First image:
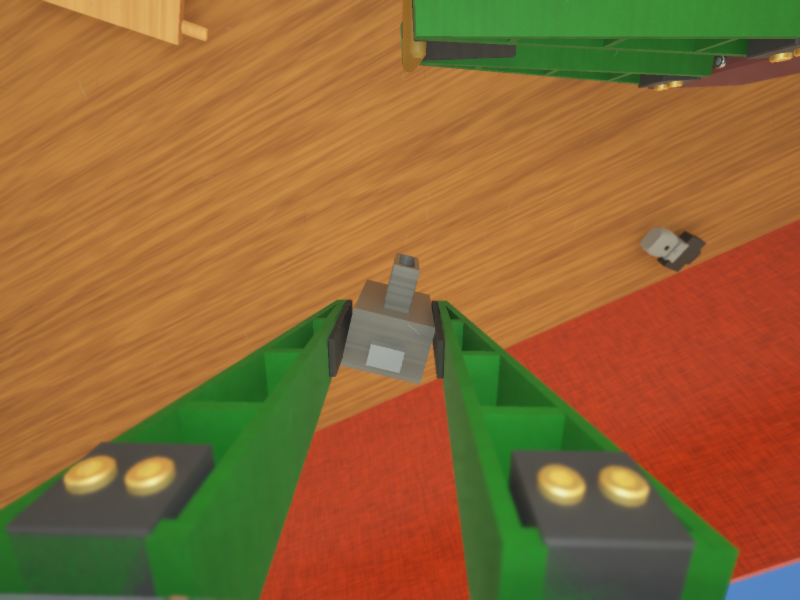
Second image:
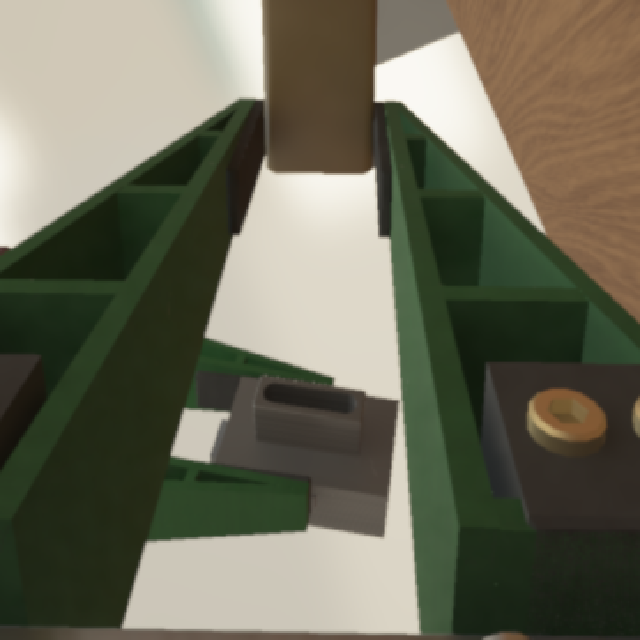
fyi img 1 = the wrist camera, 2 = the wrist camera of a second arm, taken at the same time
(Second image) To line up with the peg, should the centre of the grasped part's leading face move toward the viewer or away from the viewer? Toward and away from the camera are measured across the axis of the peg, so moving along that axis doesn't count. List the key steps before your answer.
The second image: leading end at [309, 398], peg at [319, 171]
The first image: leading end at [407, 260], peg at [413, 65]
Let g be the gap along the axis, d the offset away from the second image's camera, and s the offset to the right in the second image
s ≈ -2.8 mm
In the second image it looks 59.7 mm out along the axis: 0.9 g - 0.44 d = 59.7
In the first image it looks -1.5 mm across the axis (right is positive): -0.98 d - 0.19 s = -1.5
Solving: g = 67.3 mm, d = 2.1 mm
So: toward
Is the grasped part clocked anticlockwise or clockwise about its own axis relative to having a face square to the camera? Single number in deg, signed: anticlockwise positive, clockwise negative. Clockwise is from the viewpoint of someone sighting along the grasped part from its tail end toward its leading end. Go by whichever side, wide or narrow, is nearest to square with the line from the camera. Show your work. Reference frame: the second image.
Across its leading end, its midline runs from [256, 389] to [363, 406]
Square to the camera, that would run from [254, 399] to [364, 396]
So it's rolled about 12° anticlockwise
So: 12
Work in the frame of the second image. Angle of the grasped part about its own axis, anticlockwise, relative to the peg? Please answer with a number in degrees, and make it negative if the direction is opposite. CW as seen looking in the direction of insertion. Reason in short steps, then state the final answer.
Across its leading end, its midline runs from [256, 389] to [363, 406]
Matched to the peg, that would run from [255, 396] to [364, 399]
So it's rolled about 8° anticlockwise
So: 8
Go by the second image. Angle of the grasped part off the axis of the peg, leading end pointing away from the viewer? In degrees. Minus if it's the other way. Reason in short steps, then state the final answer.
Leading end at [309, 398]
30 mm back along its center line: [310, 460]
If it were straight, that would be at [310, 483]
The difference has a component of 20.6 px away from the viewer
At about 2.85 px/mm, that's 20.6 / 2.85 = 7.2 mm
Its tail end leans asin(7.2 / 30) = 14° that way, so its leading end points toward the viewer
So: -14
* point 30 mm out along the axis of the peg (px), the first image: [412, 157]
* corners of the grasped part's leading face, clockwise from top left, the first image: [395, 252], [418, 257], [420, 270], [393, 264]
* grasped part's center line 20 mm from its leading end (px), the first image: [394, 309]
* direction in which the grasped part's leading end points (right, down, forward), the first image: [0.24, -0.94, -0.25]
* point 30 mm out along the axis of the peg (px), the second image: [320, 282]
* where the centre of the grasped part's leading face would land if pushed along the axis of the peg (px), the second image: [307, 168]
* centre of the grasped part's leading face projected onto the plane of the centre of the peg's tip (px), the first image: [409, 63]
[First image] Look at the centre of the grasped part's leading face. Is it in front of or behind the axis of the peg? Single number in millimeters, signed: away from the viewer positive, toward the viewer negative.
-3.2
